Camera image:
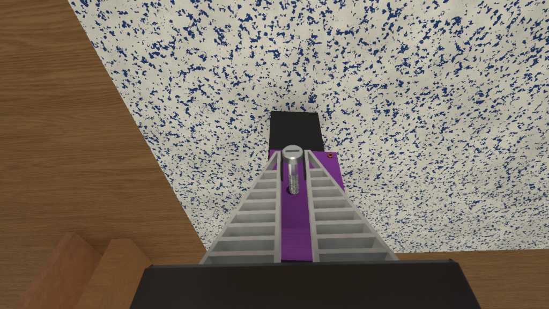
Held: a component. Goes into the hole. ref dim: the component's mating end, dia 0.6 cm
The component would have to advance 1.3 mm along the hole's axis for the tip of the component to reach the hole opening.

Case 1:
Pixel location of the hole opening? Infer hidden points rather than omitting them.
(291, 190)
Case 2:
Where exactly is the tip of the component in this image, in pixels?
(294, 191)
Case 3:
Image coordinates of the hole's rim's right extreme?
(296, 190)
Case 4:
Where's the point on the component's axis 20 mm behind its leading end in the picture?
(293, 169)
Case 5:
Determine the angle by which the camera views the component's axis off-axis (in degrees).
39
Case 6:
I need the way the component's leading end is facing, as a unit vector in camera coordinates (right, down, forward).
[0.07, 0.74, 0.67]
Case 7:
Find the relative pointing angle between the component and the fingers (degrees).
90
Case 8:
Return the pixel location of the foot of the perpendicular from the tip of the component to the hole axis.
(291, 188)
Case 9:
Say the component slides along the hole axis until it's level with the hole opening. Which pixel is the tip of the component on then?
(294, 192)
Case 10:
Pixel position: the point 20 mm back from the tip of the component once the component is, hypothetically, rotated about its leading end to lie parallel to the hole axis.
(297, 169)
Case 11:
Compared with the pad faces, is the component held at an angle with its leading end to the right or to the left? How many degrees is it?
0°
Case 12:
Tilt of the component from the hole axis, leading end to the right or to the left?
right
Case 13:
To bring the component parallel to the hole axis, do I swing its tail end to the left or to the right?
right
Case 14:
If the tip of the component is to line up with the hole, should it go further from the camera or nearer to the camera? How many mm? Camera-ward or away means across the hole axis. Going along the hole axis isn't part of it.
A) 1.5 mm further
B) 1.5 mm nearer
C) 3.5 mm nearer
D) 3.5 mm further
A
